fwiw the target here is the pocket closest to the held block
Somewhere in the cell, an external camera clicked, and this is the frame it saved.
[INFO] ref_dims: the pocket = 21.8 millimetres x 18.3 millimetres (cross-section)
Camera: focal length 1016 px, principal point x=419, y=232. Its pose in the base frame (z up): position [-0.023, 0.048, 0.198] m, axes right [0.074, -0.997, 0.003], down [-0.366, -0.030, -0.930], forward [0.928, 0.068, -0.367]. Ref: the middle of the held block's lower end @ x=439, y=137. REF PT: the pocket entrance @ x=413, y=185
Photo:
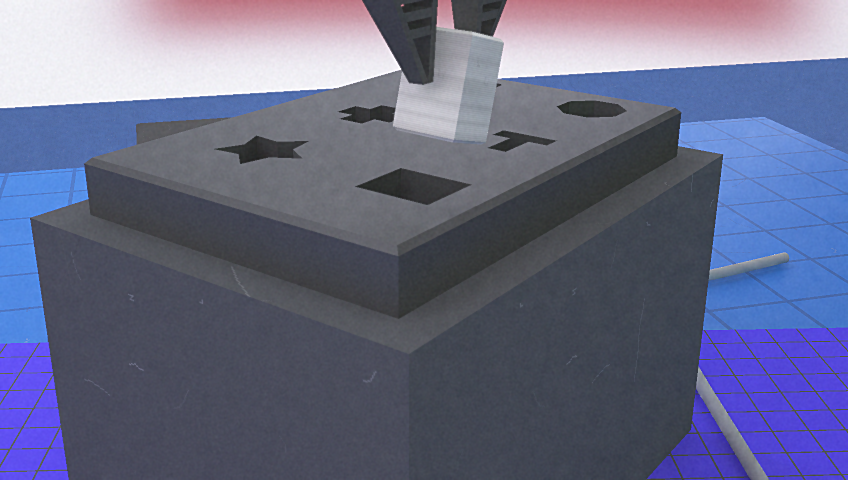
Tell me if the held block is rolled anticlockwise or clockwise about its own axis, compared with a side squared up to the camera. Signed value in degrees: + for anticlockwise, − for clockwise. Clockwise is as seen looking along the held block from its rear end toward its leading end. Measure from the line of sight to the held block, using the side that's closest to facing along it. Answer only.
-34
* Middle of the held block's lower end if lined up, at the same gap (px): x=413, y=132
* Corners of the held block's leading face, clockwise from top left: x=396, y=130, x=426, y=132, x=481, y=144, x=452, y=142
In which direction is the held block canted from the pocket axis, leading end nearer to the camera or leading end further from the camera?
Nearer
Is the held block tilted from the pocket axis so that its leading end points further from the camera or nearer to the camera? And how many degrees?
Nearer, 12°
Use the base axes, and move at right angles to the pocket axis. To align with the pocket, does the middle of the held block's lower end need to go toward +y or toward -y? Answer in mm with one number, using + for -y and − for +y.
-6.3
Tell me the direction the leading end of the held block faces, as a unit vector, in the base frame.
[-0.22, 0.15, -0.96]
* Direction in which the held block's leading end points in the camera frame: [-0.17, 0.97, 0.16]
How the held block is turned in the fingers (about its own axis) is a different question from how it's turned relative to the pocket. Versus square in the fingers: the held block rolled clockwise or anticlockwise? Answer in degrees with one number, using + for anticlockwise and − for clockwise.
0
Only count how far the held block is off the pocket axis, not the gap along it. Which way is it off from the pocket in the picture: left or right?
Right
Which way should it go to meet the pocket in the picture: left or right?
Left
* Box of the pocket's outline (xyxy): [354, 167, 472, 205]
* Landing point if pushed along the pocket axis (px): x=438, y=191
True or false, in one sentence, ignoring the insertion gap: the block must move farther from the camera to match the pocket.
True, it must move farther from the camera.
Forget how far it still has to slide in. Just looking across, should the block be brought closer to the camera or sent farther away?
farther away
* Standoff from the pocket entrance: 13.4 mm
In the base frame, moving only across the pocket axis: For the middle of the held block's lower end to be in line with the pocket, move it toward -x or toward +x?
+x
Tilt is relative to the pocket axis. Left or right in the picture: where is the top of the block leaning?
Right
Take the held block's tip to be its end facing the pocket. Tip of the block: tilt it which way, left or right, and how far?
10° to the right
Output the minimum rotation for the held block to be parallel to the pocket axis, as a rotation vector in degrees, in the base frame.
[-9, -13, 0]
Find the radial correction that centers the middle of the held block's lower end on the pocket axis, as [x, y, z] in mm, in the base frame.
[3.9, 6.3, 0.0]
